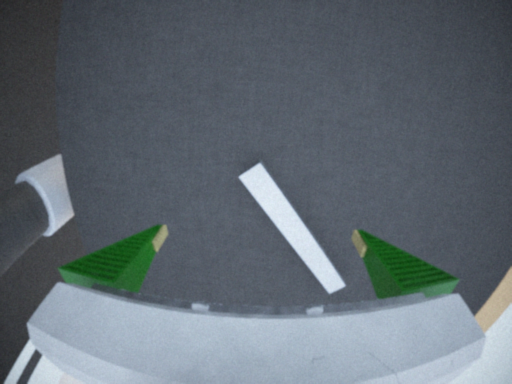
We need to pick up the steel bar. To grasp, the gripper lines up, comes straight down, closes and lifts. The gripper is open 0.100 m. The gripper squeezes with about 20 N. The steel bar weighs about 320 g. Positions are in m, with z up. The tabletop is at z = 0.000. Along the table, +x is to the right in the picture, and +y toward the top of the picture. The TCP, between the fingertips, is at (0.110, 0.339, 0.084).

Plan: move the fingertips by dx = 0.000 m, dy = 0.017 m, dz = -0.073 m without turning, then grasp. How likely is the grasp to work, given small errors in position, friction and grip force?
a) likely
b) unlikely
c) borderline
b

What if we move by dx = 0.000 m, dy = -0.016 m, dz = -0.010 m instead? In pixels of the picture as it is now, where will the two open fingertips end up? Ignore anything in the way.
(177, 241) and (341, 246)

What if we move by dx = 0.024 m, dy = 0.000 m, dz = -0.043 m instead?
(222, 195) and (362, 199)
